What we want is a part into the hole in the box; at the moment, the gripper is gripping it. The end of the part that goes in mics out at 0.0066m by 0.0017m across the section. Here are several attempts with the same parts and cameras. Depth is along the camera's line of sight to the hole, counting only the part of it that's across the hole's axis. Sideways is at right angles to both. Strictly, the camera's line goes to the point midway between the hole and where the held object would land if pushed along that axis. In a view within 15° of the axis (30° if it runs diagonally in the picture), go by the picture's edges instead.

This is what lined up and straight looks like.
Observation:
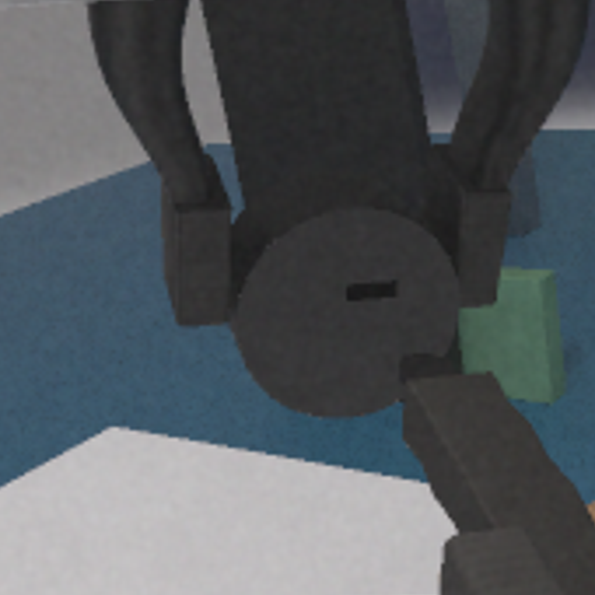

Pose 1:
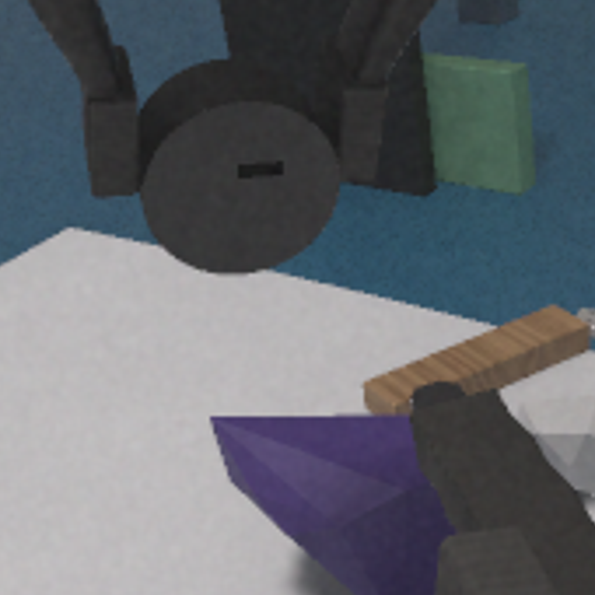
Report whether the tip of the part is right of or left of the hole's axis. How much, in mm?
right, 9.7 mm
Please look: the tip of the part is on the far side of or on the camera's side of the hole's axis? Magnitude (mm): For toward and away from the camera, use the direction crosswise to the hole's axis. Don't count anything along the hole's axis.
far side, 5.2 mm

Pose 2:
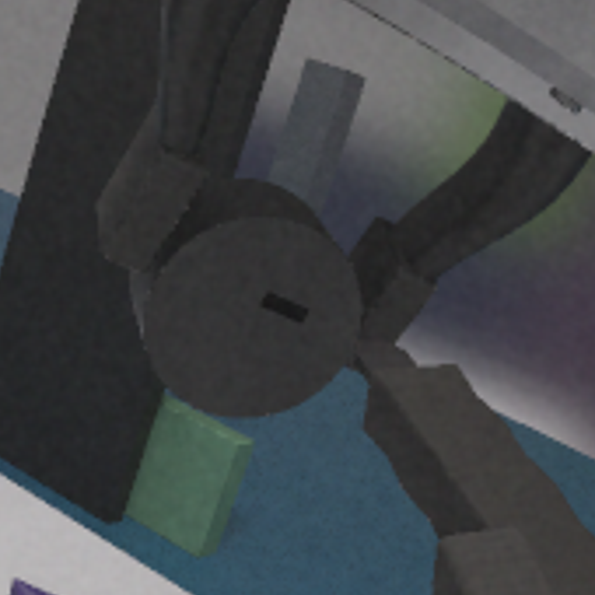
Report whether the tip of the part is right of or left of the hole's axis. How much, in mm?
right, 7.5 mm
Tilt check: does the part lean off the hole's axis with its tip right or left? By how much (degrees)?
left, 3 deg
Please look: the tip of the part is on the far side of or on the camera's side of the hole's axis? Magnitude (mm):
camera's side, 5.3 mm

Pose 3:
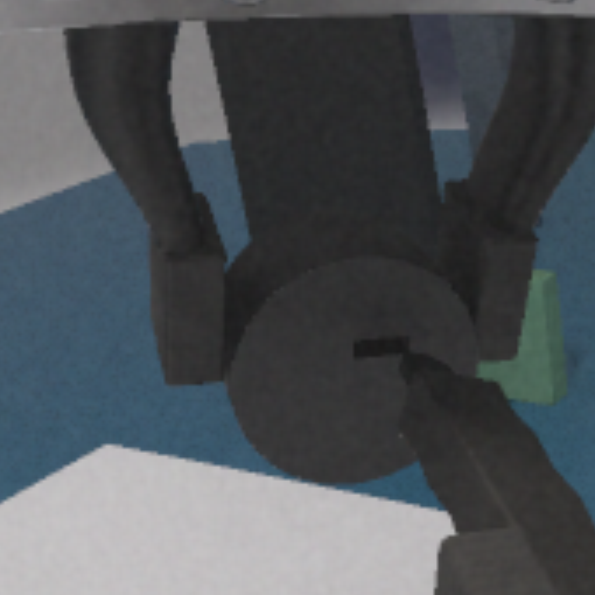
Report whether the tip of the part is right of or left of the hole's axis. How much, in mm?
right, 3.1 mm
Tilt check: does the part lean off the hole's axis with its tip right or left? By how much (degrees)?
0 deg
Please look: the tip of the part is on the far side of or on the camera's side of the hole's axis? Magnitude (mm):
far side, 2.3 mm
